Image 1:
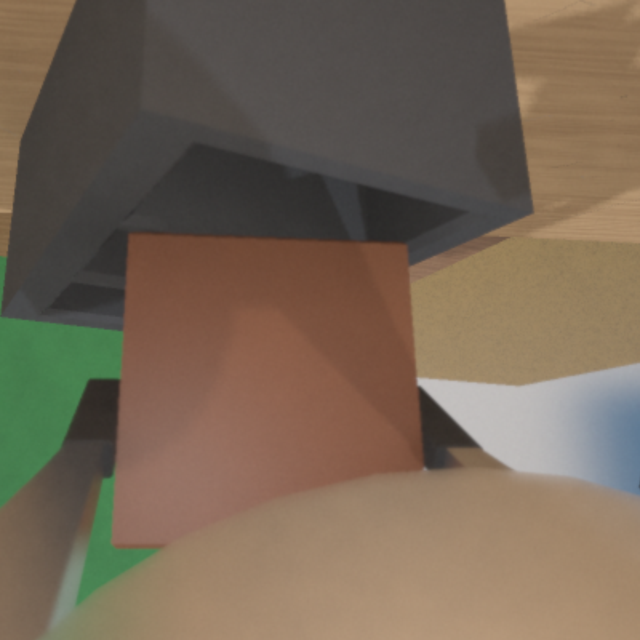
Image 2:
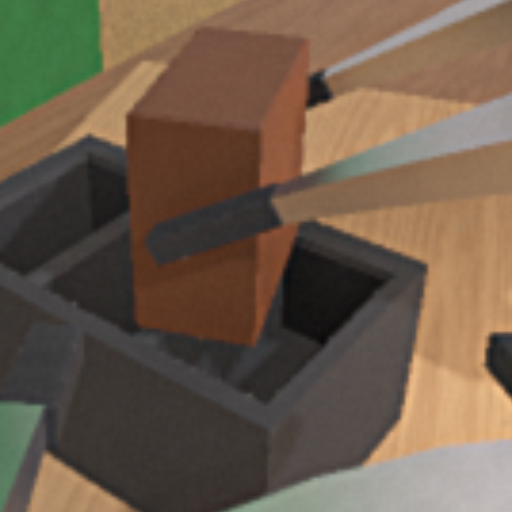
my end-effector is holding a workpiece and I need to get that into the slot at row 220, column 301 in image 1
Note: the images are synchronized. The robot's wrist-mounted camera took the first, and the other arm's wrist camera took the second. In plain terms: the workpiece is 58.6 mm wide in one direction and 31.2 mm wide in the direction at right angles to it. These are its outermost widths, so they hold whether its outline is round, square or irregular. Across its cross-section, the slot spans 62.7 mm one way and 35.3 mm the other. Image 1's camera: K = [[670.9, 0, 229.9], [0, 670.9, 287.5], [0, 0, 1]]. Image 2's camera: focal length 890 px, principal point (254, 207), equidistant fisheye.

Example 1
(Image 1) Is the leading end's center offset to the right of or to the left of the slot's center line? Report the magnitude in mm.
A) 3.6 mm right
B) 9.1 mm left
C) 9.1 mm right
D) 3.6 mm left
B
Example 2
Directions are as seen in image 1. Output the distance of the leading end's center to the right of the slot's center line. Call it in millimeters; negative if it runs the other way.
-9.1
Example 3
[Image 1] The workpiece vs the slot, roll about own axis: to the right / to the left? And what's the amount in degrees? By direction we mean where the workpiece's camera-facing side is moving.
left, 22°
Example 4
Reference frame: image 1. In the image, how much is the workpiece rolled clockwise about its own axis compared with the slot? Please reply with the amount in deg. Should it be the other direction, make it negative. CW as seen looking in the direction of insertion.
-22
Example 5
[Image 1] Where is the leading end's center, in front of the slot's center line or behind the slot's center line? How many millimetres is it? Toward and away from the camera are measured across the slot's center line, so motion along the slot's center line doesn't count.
behind, 15.2 mm
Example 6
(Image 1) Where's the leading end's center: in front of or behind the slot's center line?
behind
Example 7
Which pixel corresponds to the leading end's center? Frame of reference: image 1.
(260, 260)
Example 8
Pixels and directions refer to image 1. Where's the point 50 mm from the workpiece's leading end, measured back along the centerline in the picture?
(262, 485)
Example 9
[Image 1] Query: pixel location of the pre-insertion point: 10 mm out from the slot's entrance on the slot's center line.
(302, 265)
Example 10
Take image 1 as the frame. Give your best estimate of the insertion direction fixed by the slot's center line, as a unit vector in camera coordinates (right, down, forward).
[0.01, -0.95, 0.30]
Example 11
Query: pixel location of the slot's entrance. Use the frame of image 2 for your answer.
(276, 306)
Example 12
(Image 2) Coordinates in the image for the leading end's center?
(224, 273)
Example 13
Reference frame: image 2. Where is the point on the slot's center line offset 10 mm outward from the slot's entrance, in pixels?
(277, 277)
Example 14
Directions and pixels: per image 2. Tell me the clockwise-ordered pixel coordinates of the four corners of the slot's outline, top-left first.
(152, 340), (285, 235), (386, 275), (264, 397)
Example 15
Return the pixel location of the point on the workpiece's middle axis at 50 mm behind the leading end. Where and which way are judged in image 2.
(226, 111)
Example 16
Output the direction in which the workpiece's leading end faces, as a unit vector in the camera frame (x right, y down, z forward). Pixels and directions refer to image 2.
[-0.03, 0.85, 0.52]
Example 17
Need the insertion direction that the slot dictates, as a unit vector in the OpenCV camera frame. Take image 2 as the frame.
[-0.03, 0.85, 0.52]
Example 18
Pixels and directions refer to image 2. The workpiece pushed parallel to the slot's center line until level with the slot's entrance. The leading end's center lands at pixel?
(224, 283)
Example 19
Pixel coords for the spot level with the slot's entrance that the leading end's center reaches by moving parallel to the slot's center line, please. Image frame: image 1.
(260, 246)
